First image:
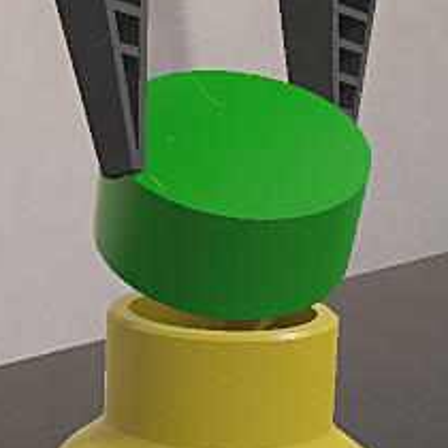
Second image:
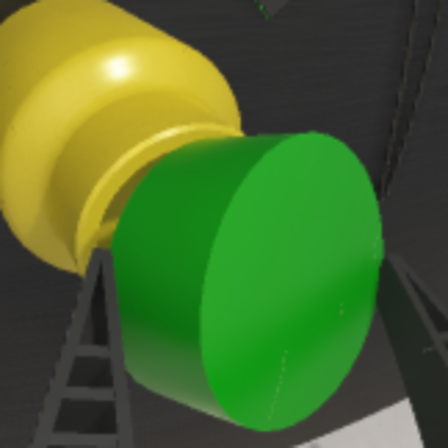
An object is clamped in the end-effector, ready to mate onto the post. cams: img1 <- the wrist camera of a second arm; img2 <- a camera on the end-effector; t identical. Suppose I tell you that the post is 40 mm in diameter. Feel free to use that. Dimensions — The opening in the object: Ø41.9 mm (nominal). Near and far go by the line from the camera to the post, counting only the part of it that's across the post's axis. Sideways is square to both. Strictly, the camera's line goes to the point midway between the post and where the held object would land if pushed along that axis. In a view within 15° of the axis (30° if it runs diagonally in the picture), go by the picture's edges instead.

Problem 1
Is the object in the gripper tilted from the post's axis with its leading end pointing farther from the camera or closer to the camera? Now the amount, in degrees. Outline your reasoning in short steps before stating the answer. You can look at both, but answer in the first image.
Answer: If it were straight, the object would be seen about 80° from end-on
It's seen about 54° from end-on
Its back end leans 80 - 54 = 26° closer to the camera, so its leading end points farther from the camera
=> farther, 26 degrees
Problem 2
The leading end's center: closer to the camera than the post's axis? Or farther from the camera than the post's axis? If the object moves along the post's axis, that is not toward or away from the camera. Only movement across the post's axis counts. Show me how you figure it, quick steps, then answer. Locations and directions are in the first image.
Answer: The first image: leading end at [221, 237], post at [222, 309]
The second image: leading end at [209, 269], post at [182, 227]
Let g be the gap along the axis, d the offset away from the first image's camera, and s the offset to the right in the first image
s ≈ -0.7 mm
In the first image it looks 12.3 mm out along the axis: 0.98 g + 0.22 d = 12.3
In the second image it looks -1.2 mm across the axis (right is positive): -1.0 d + 0.07 s = -1.2
Solving: g = 12.3 mm, d = 1.2 mm
=> farther
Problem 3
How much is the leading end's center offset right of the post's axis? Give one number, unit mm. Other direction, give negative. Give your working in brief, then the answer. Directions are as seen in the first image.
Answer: Leading end at [221, 237], post at [222, 309]
Gap along the axis ≈ 12.3 mm
Pushed straight on, it lands at [218, 307]
Its miss has a component of 4.0 px left
Scale that way ≈ 5.77 px/mm
Offset = 4.0 / 5.77 = 0.7 mm
=> -0.7
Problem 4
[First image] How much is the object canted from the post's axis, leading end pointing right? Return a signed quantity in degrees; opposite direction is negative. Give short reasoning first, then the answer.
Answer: Leading end at [221, 237]
20 mm back along its center line: [237, 140]
If it were straight, that would be at [226, 121]
The difference has a component of 12.1 px right
At about 5.99 px/mm, that's 12.1 / 5.99 = 2.0 mm
Its back end leans asin(2.0 / 20) = 6° that way, so its leading end points left
=> -6
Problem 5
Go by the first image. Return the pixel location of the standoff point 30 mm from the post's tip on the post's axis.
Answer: [229, 136]
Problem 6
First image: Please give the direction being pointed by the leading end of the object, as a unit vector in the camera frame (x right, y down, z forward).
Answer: [-0.12, 0.80, 0.59]
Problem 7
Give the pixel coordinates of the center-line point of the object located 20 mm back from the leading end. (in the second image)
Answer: [306, 284]
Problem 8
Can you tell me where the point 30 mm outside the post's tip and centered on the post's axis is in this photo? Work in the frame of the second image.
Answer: [268, 323]
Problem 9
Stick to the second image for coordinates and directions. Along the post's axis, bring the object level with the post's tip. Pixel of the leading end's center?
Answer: [179, 234]
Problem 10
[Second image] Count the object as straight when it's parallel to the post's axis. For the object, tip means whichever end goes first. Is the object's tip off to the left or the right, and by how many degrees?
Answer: The left, 27°
